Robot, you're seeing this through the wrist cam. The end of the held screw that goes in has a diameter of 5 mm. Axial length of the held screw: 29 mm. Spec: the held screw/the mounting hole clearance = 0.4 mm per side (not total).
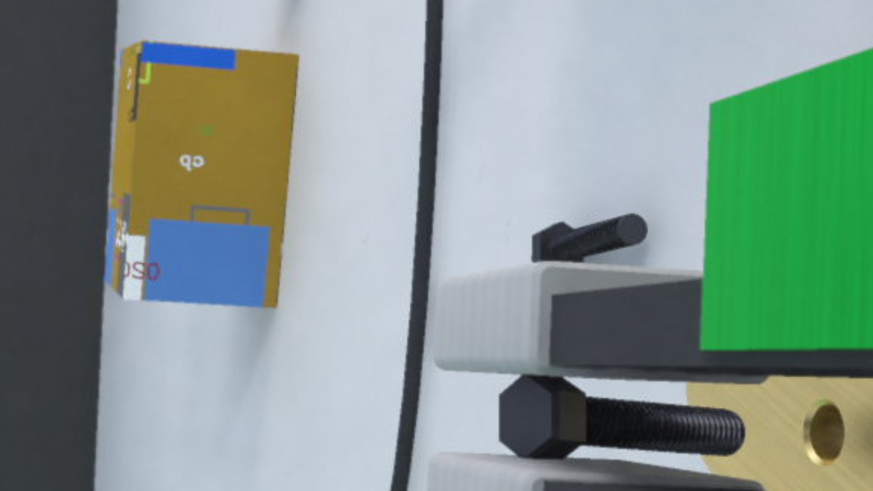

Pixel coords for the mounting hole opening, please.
[823, 432]
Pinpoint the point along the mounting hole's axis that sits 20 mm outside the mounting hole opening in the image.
[640, 423]
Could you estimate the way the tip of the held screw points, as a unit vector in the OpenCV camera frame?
[0.86, 0.10, 0.51]
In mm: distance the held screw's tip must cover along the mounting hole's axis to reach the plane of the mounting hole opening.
8 mm
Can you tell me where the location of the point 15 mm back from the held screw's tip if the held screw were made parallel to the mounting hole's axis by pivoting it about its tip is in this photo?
[591, 426]
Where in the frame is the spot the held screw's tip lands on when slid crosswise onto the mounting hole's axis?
[751, 429]
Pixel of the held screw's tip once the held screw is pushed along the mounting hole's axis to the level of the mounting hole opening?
[796, 436]
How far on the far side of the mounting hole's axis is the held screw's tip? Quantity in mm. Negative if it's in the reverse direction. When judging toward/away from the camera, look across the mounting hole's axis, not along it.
5
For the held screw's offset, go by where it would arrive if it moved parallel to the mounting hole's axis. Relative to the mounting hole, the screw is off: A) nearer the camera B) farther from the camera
B
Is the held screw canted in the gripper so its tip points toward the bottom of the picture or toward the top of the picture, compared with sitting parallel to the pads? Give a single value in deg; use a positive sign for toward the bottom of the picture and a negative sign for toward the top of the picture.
2
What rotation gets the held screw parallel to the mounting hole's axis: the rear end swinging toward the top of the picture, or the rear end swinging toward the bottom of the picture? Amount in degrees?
Down, 1°
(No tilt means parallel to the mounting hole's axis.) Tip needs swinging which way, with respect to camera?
Toward the camera.
